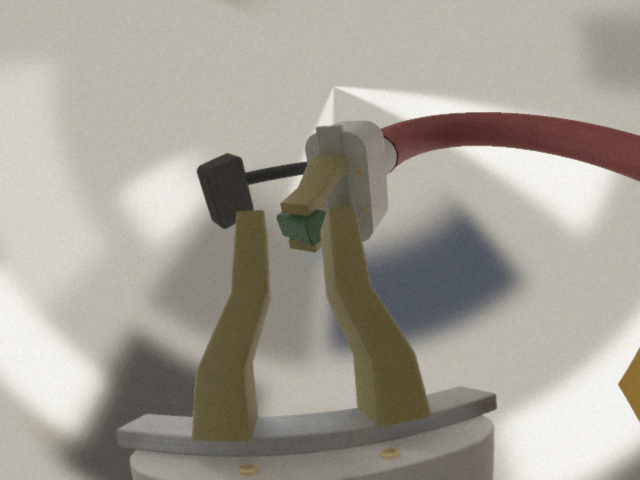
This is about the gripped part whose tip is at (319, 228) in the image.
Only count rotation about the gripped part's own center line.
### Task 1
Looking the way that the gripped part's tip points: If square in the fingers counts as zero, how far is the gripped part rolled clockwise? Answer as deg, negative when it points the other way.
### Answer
+7

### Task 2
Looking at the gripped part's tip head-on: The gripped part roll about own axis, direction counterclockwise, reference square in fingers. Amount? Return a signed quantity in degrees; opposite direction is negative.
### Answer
+7
